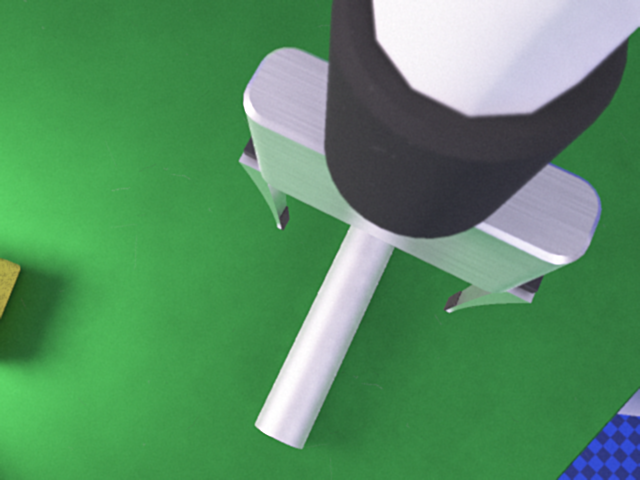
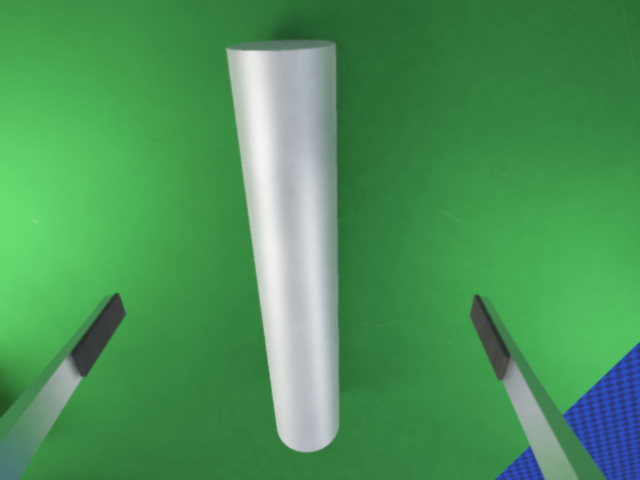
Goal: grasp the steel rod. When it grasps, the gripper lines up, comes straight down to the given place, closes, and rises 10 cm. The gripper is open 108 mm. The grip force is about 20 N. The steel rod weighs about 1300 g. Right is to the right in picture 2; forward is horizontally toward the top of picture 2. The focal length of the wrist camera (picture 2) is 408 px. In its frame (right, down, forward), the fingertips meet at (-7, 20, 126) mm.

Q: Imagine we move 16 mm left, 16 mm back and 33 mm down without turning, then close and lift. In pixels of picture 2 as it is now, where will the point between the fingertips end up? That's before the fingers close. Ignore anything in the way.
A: (262, 281)

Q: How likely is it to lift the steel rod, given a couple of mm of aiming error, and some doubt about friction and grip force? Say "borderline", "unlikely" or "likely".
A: unlikely

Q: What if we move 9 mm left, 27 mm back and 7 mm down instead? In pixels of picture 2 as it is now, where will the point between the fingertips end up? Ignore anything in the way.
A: (275, 349)

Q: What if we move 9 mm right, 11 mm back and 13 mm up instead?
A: (323, 362)

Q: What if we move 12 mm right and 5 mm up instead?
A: (334, 315)

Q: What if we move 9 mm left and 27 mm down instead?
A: (276, 257)
